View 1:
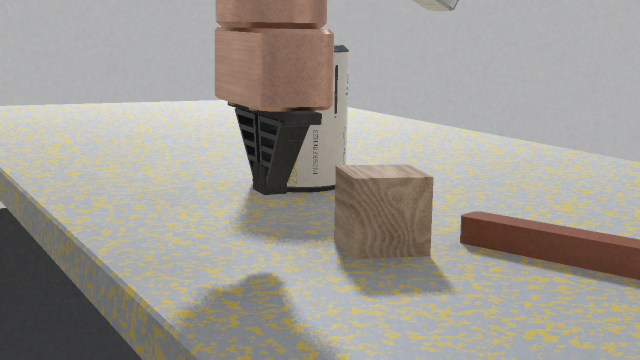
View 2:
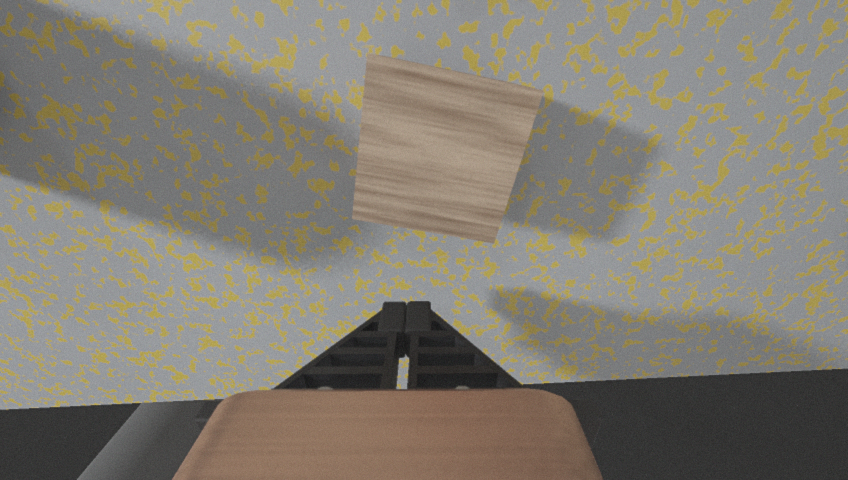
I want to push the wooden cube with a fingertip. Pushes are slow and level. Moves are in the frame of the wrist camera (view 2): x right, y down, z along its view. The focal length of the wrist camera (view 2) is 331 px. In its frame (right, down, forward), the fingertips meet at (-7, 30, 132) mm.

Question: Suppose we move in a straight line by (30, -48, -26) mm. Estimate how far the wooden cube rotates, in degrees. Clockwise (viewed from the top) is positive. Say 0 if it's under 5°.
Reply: -29

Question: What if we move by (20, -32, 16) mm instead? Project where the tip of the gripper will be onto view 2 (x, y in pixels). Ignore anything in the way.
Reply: (454, 235)

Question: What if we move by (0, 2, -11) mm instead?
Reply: (406, 327)

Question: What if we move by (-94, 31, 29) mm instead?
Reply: (216, 364)

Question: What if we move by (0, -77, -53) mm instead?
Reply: (396, 42)

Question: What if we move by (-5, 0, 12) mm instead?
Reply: (396, 308)
